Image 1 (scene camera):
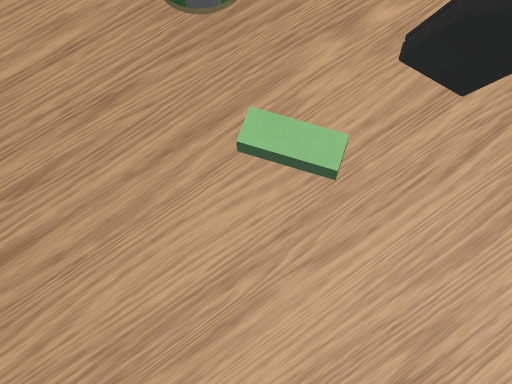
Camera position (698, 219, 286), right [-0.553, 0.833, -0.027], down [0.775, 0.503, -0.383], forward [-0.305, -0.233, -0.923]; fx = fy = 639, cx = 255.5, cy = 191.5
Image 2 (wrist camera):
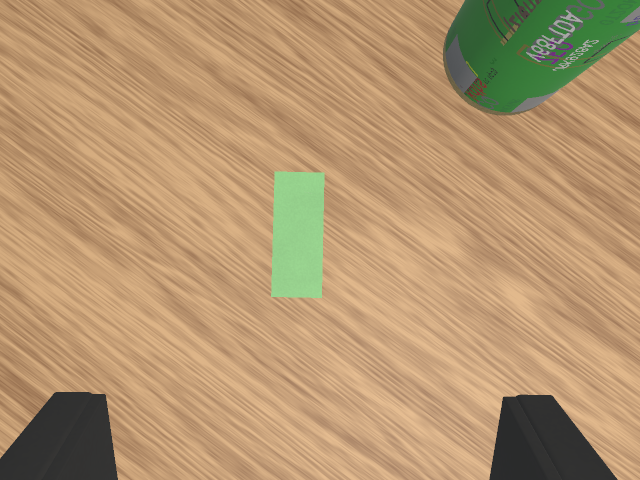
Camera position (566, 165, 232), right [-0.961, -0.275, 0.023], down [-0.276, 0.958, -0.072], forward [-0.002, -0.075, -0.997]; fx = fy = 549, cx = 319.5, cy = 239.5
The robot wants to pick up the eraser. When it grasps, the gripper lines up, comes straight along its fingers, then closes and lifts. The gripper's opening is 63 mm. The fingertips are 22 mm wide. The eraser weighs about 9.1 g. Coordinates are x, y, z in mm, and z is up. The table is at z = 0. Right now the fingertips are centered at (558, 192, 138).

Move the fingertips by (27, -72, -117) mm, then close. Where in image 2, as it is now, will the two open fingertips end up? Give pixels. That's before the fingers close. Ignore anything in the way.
(210, 154) and (372, 156)

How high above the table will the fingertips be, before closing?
21 mm

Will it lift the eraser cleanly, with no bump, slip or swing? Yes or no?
No
